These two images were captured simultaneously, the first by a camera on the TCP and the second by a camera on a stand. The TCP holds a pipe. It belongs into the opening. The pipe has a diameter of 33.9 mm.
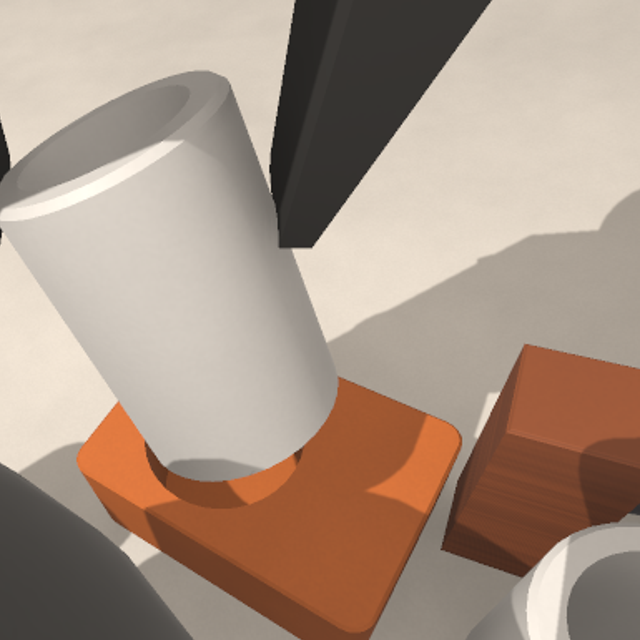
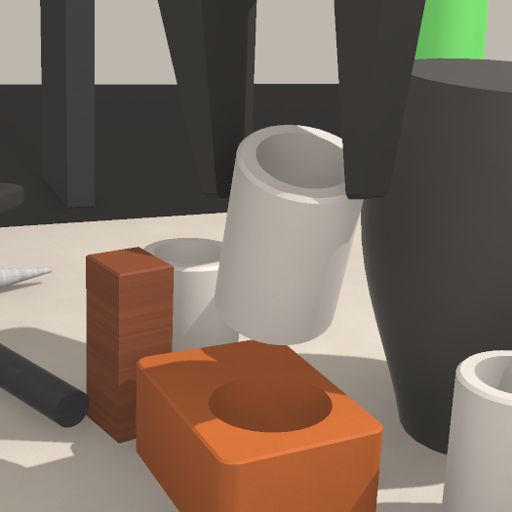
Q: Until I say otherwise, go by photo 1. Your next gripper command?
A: Tilt the pipe's top 14° to the right and 17° toward the viewer, pivoting on its leading end. Move the pipe 4.0 mm to the left and 9.2 mm away from the viewer. Then slide it straight in.
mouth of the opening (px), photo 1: x=223, y=433
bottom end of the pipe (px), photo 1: x=239, y=401
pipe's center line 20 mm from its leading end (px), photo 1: x=192, y=311
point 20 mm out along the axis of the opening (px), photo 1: x=212, y=381
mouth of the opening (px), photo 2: x=270, y=402
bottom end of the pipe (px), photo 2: x=275, y=302
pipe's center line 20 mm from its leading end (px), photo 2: x=286, y=247
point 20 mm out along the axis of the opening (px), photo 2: x=274, y=335
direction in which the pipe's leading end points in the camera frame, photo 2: [-0.21, 0.78, 0.58]
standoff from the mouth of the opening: 25.9 mm
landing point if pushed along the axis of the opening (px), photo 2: x=271, y=386
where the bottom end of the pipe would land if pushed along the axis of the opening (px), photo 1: x=249, y=469
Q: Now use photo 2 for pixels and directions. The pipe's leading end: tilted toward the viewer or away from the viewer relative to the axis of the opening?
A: away
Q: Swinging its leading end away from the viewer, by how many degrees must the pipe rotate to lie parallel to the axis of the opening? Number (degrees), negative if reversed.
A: -21
